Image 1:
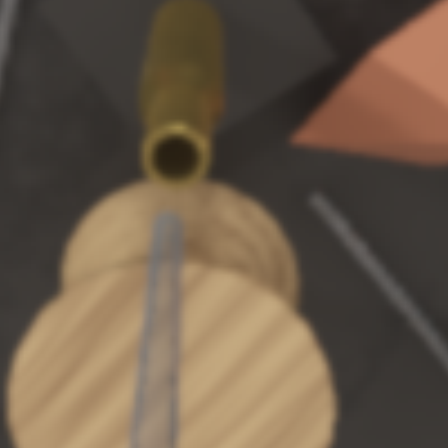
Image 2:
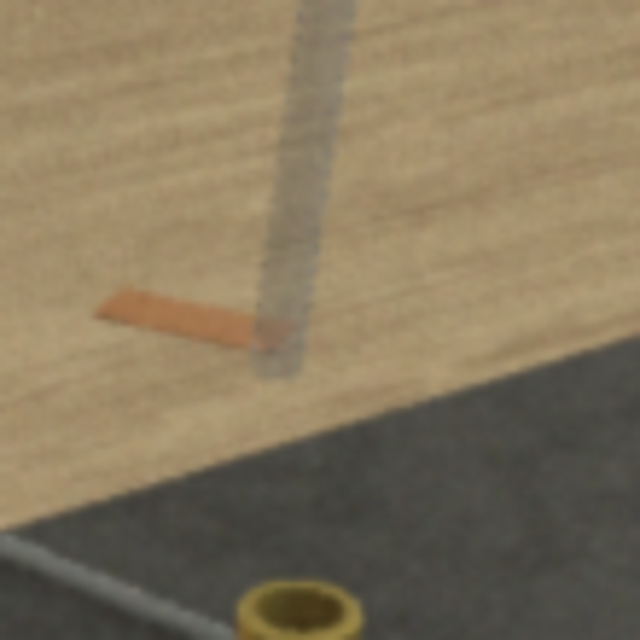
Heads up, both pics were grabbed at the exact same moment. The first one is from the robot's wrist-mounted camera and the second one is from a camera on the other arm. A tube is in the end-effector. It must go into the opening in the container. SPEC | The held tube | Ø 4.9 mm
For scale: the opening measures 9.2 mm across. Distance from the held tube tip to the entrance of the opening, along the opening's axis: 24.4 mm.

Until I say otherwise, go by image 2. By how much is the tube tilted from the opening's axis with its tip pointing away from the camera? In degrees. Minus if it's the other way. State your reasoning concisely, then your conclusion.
Tip at [274, 369]
30 mm back along its center line: [318, 67]
If it were straight, that would be at [291, 58]
The difference has a component of 5.2 px nearer to the camera
At about 3.81 px/mm, that's 5.2 / 3.81 = 1.4 mm
Its back end leans asin(1.4 / 30) = 3° that way, so its tip points further from the camera
=> +3
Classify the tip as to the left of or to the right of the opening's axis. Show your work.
Tip at [274, 369], opening at [300, 609]
Gap along the axis ≈ 24.4 mm
Pushed straight in, it lands at [262, 597]
Its miss has a component of 38.7 px to the left
Scale that way ≈ 10.29 px/mm
Offset = 38.7 / 10.29 = 3.8 mm
=> left
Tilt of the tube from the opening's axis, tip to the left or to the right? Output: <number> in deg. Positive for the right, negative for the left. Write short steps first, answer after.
Tip at [274, 369]
30 mm back along its center line: [318, 67]
If it were straight, that would be at [291, 58]
The difference has a component of 27.3 px to the right
At about 11.41 px/mm, that's 27.3 / 11.41 = 2.4 mm
Its back end leans asin(2.4 / 30) = 5° that way, so its tip points to the left
=> -5
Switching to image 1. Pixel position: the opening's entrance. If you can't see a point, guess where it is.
[175, 158]
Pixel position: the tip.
[168, 225]
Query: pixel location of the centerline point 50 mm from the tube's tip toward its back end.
[161, 325]
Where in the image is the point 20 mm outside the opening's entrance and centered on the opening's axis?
[172, 193]
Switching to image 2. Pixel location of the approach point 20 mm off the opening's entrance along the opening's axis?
[311, 423]
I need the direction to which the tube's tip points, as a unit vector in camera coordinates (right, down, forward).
[-0.16, 0.82, 0.55]
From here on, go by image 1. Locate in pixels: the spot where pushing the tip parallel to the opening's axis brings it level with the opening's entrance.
[172, 180]
